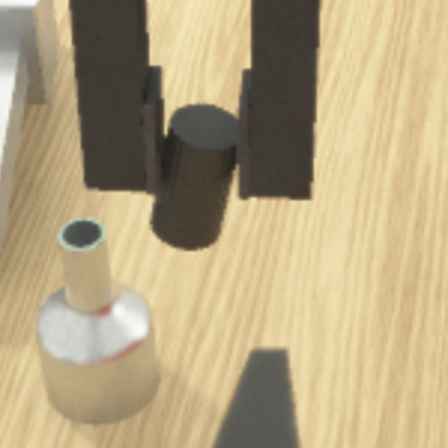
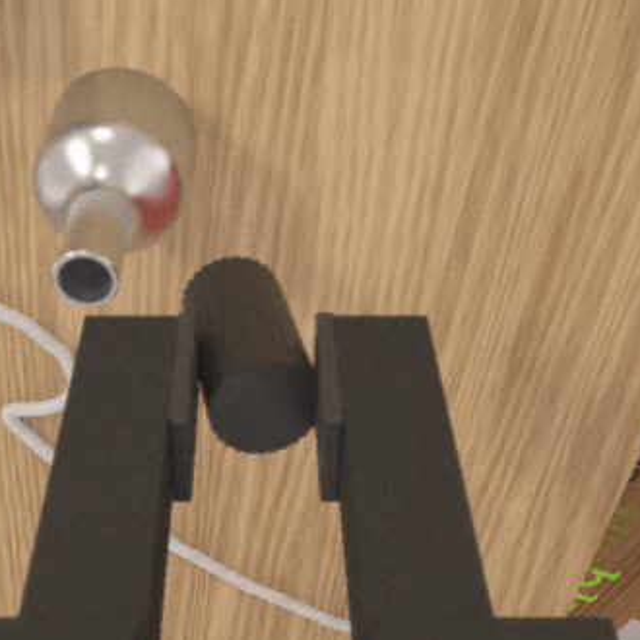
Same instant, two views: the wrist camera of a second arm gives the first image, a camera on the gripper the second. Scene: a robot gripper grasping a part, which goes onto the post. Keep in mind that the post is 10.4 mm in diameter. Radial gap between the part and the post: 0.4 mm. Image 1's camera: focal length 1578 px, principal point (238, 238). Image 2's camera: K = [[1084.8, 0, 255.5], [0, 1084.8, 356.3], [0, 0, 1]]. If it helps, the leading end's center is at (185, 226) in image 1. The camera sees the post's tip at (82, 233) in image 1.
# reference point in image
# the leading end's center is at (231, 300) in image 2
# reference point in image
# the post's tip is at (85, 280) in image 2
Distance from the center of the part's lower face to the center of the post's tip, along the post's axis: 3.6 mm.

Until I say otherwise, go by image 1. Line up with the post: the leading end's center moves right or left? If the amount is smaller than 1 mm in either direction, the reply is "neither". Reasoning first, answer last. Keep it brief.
Leading end at (185, 226), post at (82, 233)
Gap along the axis ≈ 3.6 mm
Pushed straight on, it lands at (186, 239)
Its miss has a component of 102.7 px right
Scale that way ≈ 4.66 px/mm
Offset = 102.7 / 4.66 = 22.0 mm
Final answer: left
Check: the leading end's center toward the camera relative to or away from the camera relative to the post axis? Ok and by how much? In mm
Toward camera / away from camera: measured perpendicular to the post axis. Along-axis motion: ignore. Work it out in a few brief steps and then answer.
Image 1: leading end at (185, 226), post at (82, 233)
Image 2: leading end at (231, 300), post at (85, 280)
Let g be the gap along the axis, d the offset away from image 1's camera, and s the offset to the right in image 1
s ≈ 22.1 mm
In image 1 it looks -1.5 mm out along the axis: 0.73 g + 0.68 d - 0.03 s = -1.5
In image 2 it looks -2.8 mm out along the axis: 0.59 g - 0.71 d - 0.39 s = -2.8
Solving: g = 3.7 mm, d = -5.2 mm
Final answer: toward, 5.2 mm
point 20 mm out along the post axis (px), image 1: (72, 163)
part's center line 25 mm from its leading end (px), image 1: (204, 134)
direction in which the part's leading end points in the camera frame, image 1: [-0.18, 0.74, 0.65]
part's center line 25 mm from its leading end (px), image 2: (263, 399)
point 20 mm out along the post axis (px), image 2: (63, 362)
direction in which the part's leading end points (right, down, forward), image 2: [-0.18, -0.56, 0.81]
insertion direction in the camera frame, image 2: [0.03, -0.62, 0.78]
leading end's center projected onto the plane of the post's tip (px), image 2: (233, 286)
